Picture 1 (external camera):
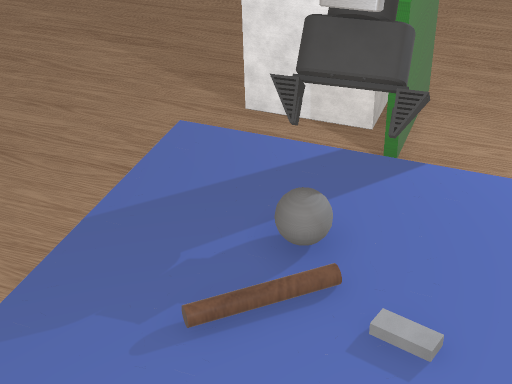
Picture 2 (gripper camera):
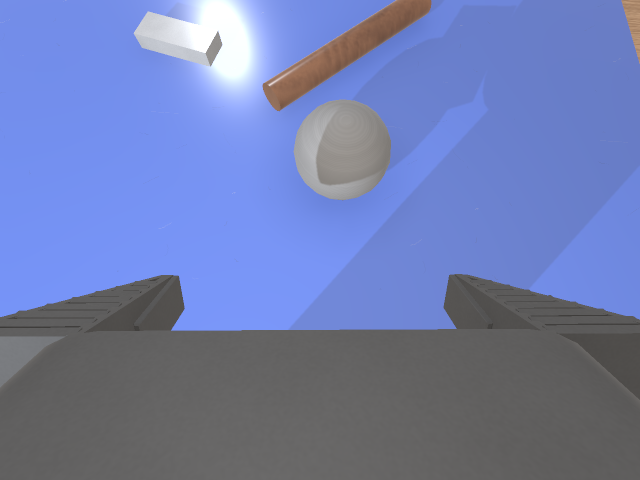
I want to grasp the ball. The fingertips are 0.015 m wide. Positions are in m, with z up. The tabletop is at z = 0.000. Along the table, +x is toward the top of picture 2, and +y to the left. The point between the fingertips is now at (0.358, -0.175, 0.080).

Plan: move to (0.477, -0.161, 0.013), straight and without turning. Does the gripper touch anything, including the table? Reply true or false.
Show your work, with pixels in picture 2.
Path of the gripper's tip: (314, 291) to (294, 131)
Height above the table: 0.080 m to 0.013 m
After 0.089 m, a finger hits the ball at (386, 162).
Answer: true

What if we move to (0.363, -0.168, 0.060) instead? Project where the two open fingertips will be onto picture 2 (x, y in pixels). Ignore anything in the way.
(184, 287) and (410, 287)

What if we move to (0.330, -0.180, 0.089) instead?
(175, 376) and (481, 374)

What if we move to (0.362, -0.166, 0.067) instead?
(171, 288) and (410, 288)

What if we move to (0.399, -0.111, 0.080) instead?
(36, 192) and (279, 192)
